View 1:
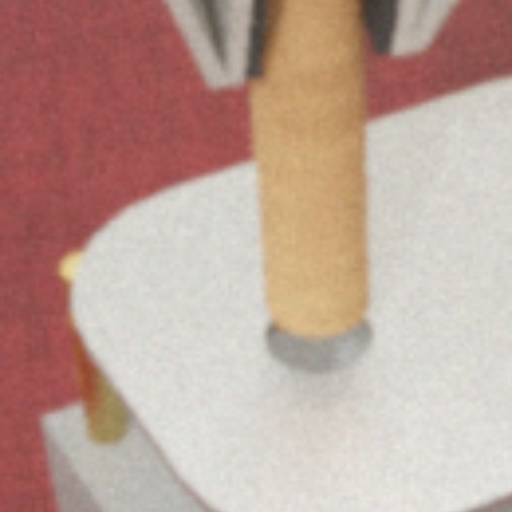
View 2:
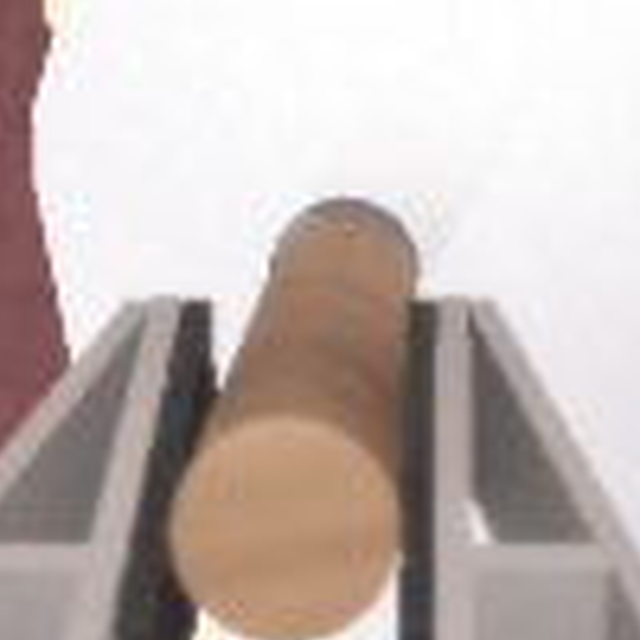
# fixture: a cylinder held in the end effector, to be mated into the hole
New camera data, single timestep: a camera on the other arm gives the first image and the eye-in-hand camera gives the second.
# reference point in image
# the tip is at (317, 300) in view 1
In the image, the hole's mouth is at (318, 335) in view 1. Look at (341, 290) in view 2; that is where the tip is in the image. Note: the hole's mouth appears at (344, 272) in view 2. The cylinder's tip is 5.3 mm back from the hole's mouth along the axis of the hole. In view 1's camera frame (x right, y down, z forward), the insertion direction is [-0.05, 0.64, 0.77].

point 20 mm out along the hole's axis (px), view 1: (311, 191)
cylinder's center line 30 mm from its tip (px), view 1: (307, 70)
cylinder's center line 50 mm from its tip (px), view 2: (295, 490)
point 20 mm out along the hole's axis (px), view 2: (330, 330)
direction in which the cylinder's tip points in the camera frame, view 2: [0.00, -0.01, 1.00]
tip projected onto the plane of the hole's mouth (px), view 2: (344, 276)
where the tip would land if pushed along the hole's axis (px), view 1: (319, 337)
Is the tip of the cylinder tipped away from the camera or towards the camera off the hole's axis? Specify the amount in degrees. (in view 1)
0°
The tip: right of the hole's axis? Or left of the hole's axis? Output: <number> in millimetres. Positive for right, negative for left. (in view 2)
0.0
